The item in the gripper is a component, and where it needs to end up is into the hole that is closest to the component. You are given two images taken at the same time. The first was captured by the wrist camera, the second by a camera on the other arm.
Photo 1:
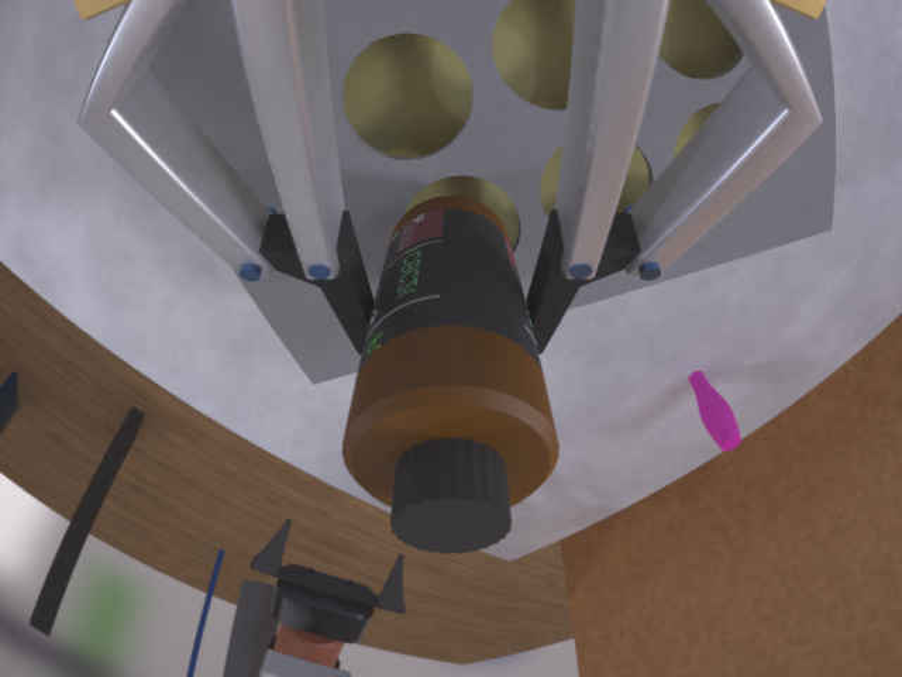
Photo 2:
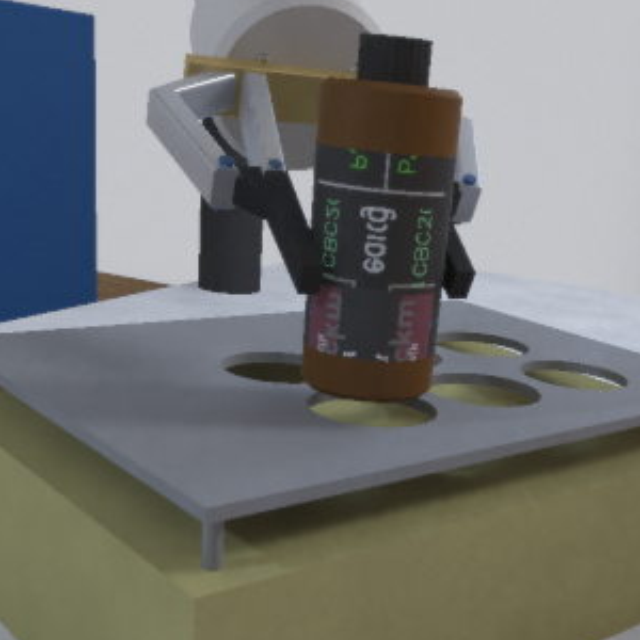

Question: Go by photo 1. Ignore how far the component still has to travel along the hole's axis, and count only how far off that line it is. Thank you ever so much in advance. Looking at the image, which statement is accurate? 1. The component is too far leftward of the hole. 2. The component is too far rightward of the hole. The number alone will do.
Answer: 1

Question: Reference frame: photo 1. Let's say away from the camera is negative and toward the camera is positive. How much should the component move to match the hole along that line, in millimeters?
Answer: +2.9 mm
